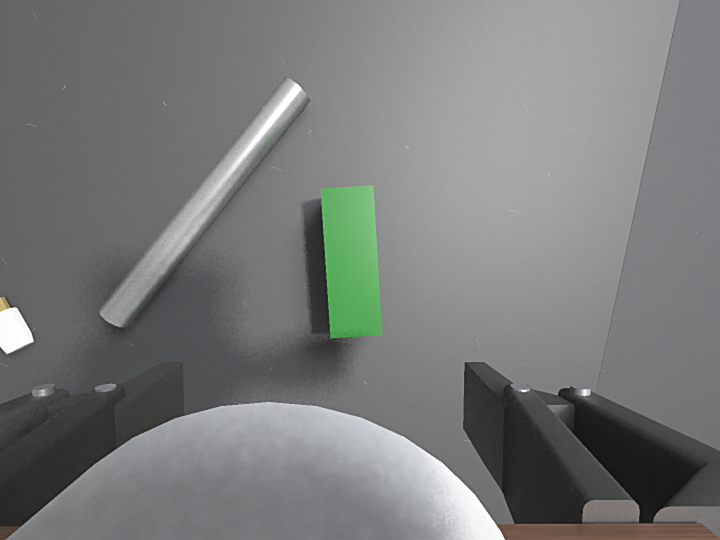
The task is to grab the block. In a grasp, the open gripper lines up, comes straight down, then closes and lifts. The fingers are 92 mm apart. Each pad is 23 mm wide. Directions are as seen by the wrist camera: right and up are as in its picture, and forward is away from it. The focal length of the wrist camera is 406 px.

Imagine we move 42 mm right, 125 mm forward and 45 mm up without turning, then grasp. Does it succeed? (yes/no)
no

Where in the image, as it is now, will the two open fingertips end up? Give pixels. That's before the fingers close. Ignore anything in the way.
(334, 263) and (478, 264)

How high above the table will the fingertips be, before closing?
12 mm
